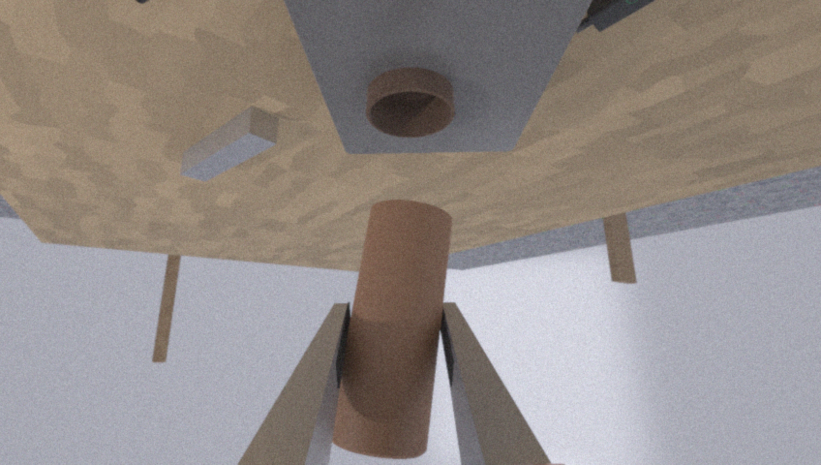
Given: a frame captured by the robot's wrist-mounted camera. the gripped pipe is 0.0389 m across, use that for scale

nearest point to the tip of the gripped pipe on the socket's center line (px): (411, 212)
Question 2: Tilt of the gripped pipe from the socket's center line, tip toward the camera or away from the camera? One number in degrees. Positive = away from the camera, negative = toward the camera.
+3
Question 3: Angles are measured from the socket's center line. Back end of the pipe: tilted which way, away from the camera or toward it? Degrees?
Toward the camera, 3°
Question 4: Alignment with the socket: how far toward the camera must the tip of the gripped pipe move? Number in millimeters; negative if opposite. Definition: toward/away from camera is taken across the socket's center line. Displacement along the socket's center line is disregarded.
+6.6
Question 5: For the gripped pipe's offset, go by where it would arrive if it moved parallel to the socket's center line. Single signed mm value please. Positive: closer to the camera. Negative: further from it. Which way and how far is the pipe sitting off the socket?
-6.6
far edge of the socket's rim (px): (410, 136)
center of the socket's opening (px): (410, 116)
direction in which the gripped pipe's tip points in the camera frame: [0.14, -0.94, 0.30]
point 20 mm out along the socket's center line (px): (410, 154)
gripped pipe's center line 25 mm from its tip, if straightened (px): (411, 268)
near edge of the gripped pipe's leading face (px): (411, 200)
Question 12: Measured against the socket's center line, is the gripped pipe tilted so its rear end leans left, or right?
left
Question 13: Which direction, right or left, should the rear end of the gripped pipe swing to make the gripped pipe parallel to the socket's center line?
right
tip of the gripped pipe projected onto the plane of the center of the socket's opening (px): (410, 123)
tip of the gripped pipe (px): (411, 216)
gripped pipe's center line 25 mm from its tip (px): (403, 267)
